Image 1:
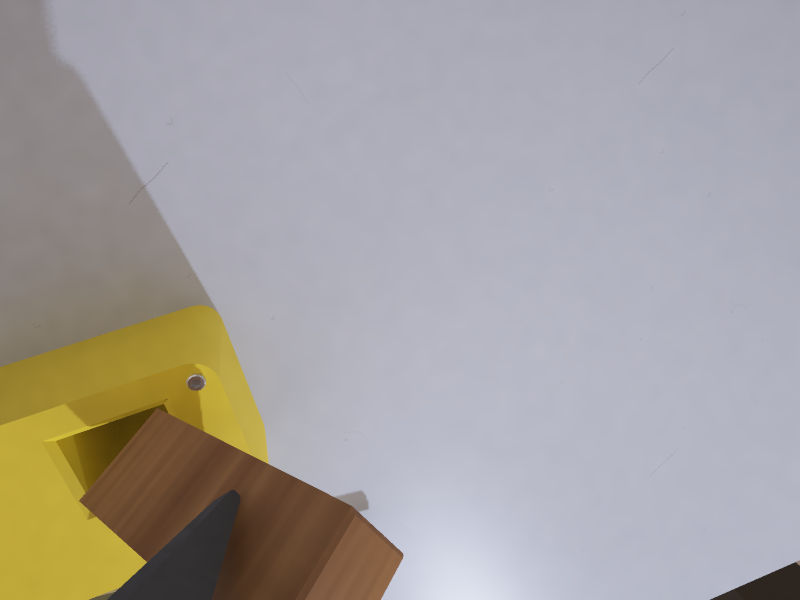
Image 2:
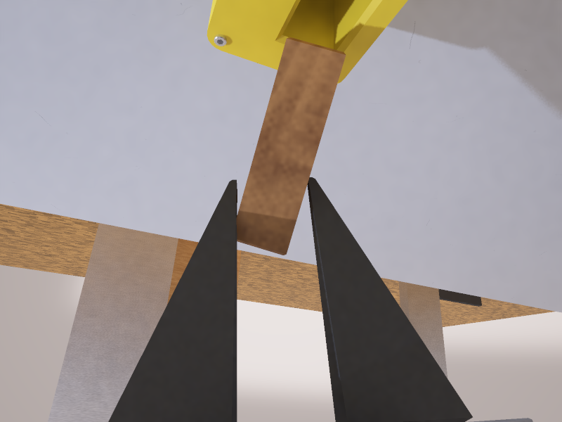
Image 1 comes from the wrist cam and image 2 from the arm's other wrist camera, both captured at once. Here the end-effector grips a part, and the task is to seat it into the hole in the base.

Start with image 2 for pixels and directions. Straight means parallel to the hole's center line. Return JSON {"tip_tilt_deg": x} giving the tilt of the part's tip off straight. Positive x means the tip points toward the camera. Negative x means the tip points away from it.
{"tip_tilt_deg": 30}

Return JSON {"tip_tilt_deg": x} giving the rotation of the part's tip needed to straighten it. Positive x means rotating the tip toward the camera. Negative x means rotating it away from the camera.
{"tip_tilt_deg": -30}

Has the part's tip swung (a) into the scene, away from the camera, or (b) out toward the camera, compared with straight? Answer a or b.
b

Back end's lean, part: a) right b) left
b

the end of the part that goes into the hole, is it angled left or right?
right

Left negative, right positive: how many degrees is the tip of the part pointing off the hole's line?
16°

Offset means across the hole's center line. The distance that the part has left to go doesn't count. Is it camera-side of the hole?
No.

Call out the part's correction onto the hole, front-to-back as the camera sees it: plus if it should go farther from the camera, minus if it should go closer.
-5.9 mm

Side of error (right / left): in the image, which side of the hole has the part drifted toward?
Left
